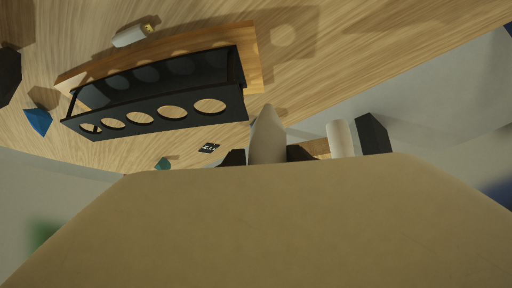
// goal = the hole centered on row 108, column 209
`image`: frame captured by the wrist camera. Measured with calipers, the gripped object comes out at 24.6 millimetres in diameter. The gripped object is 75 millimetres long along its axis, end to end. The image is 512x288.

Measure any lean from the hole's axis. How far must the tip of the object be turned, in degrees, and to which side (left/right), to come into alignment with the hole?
6 degrees, left

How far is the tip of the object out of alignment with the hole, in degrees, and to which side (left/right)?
6 degrees, right

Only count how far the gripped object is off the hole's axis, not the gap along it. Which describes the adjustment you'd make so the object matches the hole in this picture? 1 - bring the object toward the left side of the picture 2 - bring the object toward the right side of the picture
1

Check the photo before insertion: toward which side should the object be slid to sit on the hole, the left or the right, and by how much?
The left, 42.9 mm

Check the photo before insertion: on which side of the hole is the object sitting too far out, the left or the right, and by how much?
The right, 42.9 mm

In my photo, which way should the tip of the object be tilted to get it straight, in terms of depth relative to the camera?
Toward the camera

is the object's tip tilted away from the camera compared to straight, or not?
yes

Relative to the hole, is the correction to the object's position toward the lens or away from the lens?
Away from the lens
